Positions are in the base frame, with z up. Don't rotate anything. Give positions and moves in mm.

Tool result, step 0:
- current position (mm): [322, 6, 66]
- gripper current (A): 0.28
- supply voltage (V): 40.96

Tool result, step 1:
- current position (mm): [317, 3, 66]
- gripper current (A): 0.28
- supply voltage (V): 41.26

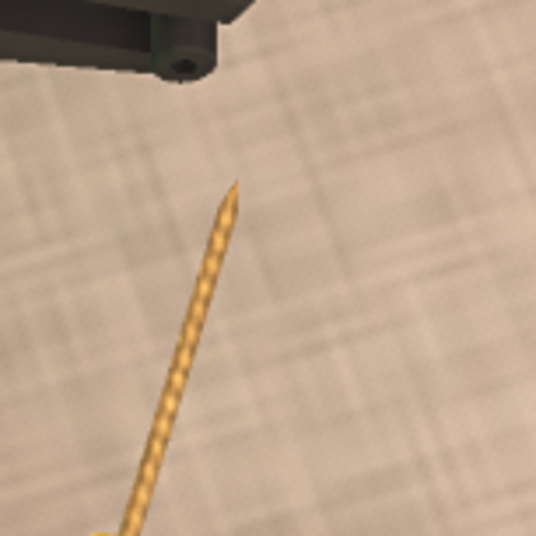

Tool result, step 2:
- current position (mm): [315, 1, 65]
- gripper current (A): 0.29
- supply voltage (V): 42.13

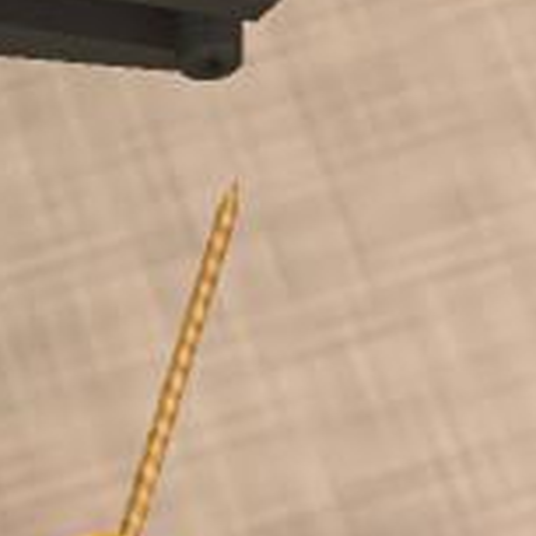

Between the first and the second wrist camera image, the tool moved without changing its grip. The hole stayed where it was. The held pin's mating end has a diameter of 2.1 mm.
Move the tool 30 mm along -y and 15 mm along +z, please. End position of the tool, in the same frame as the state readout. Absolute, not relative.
[315, -29, 80]
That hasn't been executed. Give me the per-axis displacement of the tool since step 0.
[-7, -5, -1]
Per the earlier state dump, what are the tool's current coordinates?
[315, 1, 65]
